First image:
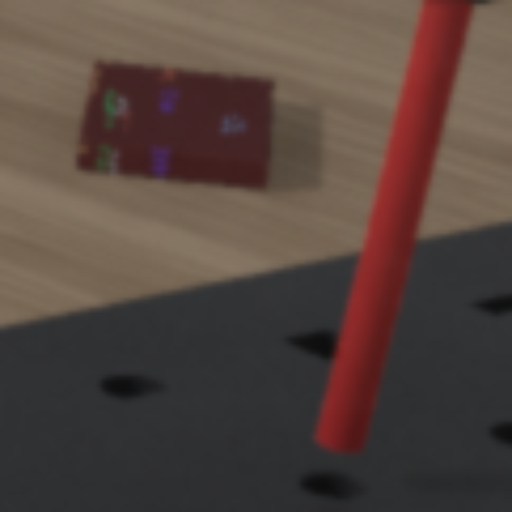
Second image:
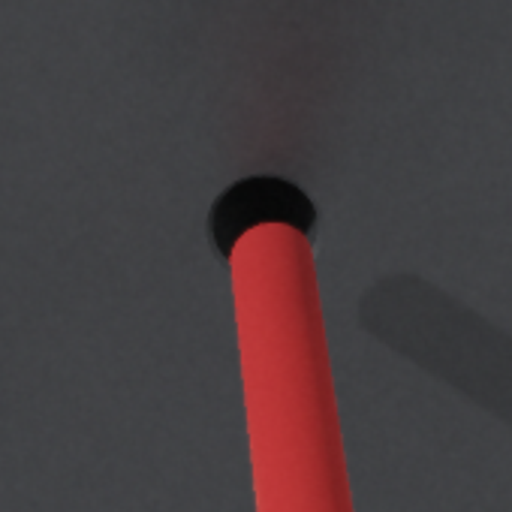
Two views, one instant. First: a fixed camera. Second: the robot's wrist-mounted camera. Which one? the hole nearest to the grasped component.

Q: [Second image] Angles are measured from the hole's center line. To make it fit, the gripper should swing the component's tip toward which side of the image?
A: Right
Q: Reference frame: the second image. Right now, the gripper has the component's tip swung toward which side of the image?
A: Left
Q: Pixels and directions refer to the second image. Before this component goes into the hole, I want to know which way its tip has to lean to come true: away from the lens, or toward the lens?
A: Away from the lens
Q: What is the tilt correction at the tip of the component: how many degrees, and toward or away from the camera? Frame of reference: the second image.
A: 6° away from the camera
